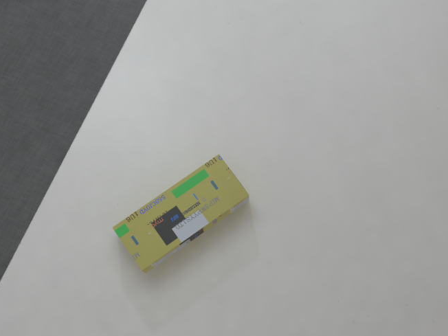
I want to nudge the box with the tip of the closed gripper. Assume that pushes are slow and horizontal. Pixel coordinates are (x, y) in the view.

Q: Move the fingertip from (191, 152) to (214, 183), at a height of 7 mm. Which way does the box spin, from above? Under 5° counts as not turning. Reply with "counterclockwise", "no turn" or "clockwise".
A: clockwise

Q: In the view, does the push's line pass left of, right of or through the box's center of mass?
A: Right of it

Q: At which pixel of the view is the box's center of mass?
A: (182, 213)

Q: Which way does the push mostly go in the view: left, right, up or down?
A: down
